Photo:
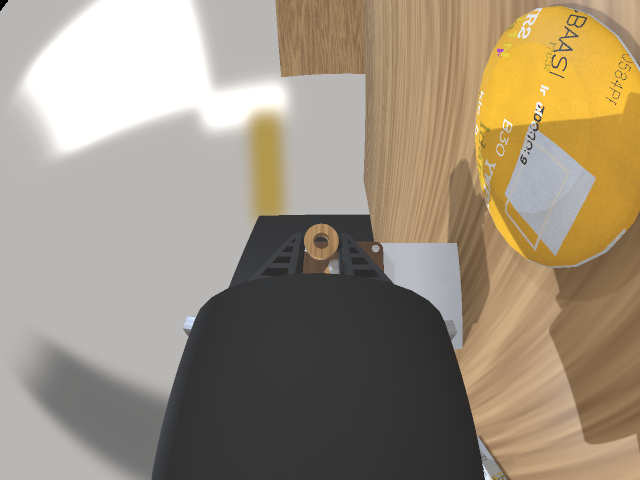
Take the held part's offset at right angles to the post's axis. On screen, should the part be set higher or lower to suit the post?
lower
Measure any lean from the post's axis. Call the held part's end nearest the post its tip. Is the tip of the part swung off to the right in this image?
No.
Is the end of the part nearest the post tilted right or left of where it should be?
left
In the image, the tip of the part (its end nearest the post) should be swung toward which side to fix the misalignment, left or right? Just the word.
right
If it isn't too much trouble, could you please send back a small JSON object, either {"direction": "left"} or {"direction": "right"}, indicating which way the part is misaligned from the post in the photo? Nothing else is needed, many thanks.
{"direction": "left"}
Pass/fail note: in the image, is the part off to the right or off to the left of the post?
Off to the left
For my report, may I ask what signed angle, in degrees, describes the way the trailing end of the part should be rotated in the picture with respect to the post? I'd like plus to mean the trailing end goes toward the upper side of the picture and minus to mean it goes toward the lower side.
+8°
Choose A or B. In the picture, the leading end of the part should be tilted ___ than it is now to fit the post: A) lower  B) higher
A
